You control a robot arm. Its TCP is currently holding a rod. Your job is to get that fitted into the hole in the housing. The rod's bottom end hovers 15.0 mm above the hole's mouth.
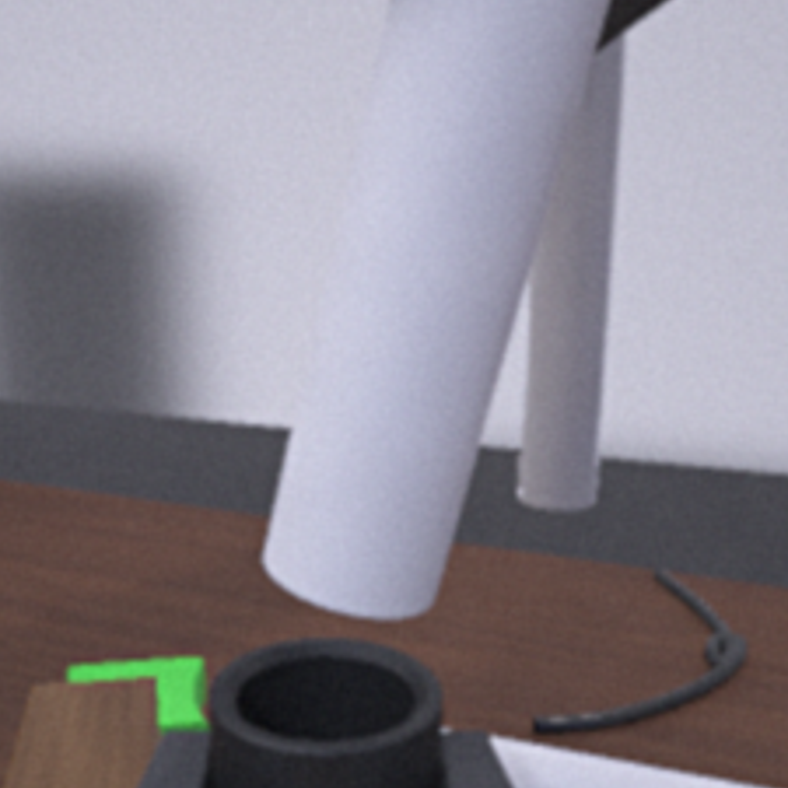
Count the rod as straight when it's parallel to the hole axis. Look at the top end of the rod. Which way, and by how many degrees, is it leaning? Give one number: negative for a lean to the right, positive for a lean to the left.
-13°
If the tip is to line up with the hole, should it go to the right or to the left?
left
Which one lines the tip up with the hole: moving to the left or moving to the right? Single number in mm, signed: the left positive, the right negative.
3.6
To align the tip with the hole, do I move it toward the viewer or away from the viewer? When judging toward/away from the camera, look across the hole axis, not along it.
toward
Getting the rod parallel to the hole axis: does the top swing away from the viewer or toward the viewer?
away
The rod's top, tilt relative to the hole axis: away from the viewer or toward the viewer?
toward
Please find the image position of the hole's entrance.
(325, 686)
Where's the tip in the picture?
(349, 573)
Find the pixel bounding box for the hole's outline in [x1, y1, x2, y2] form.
[235, 646, 416, 734]
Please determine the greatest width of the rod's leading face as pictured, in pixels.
174 px
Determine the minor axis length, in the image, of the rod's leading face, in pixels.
71 px
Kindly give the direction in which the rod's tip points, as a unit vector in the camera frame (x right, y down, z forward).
[-0.22, 0.93, 0.30]
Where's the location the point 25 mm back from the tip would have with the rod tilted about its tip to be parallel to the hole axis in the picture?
(350, 415)
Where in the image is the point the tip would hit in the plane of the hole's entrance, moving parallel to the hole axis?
(349, 662)
